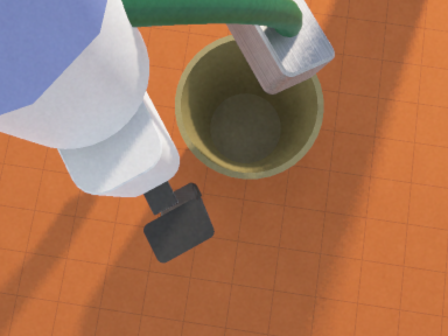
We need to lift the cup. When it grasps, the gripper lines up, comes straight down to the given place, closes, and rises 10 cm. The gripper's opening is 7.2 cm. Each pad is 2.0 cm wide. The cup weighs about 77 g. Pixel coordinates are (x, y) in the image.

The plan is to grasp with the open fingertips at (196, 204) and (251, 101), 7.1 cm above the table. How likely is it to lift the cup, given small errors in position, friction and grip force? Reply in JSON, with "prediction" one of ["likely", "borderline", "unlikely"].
{"prediction": "likely"}
